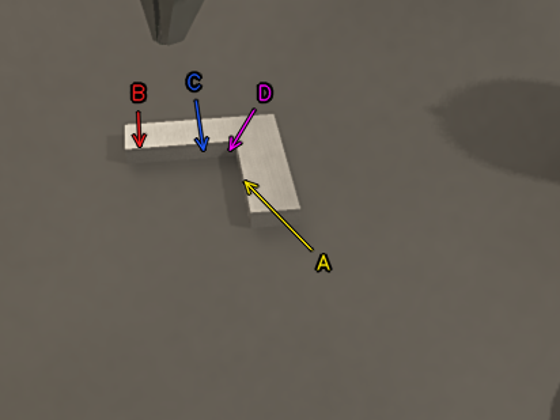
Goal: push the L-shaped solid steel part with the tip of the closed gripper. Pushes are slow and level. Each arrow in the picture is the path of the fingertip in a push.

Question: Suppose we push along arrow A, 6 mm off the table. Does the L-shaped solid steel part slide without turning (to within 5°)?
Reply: Yes.
